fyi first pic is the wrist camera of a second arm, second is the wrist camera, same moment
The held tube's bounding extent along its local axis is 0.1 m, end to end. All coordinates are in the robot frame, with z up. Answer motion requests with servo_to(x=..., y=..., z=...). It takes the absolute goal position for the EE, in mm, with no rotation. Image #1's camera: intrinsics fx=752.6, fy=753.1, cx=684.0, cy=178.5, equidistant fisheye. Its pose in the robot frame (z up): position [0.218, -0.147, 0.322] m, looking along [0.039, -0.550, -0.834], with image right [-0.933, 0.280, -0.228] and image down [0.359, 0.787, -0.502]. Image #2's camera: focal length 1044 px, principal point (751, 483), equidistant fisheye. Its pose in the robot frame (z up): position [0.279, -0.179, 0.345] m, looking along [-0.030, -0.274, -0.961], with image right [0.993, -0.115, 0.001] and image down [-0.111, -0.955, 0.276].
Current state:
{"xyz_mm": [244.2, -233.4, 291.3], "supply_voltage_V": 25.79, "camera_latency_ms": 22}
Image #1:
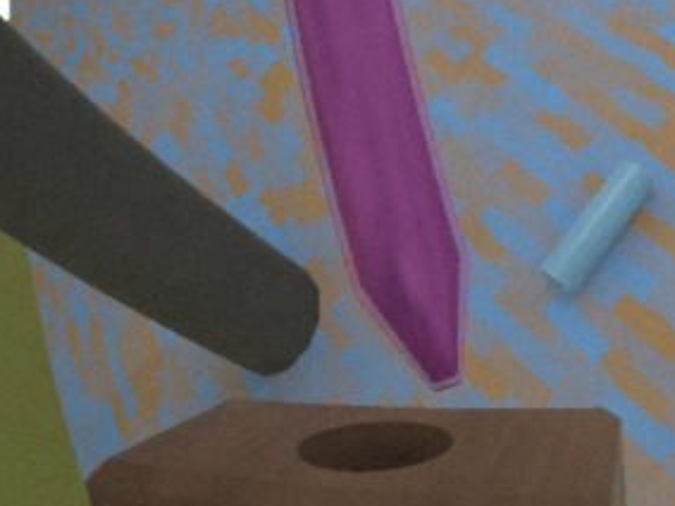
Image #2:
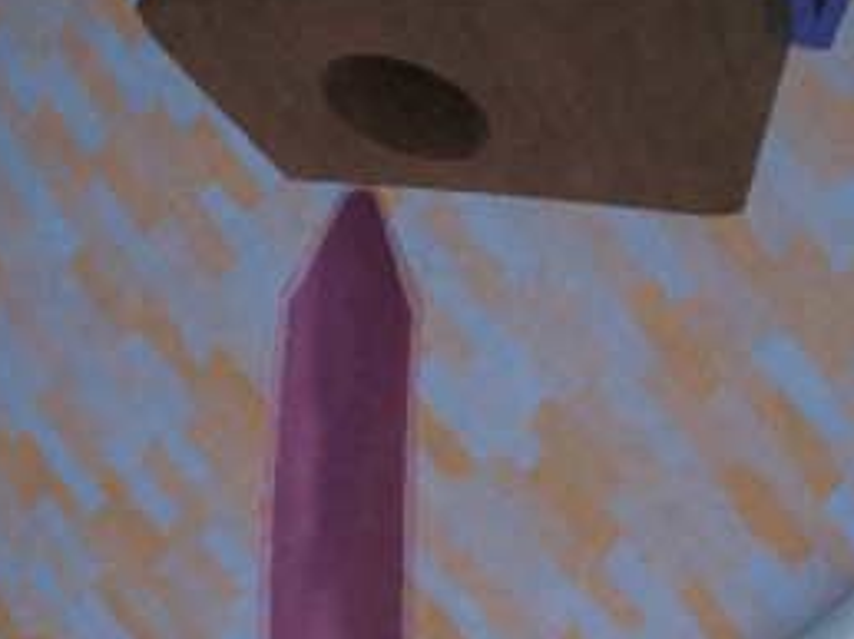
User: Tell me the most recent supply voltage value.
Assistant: 25.79 V
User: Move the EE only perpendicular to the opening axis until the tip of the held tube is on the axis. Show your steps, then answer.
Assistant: Now at [244.2, -233.4, 291.3]
Move by [4.7, 2.1, 6.5]
x: 244.2 + 4.7 = 248.9
y: -233.4 + 2.1 = -231.3
z: 291.3 + 6.5 = 297.8
Answer: servo_to(x=248.9, y=-231.3, z=297.8)
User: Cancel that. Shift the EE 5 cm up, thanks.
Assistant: servo_to(x=244.2, y=-233.4, z=341.3)
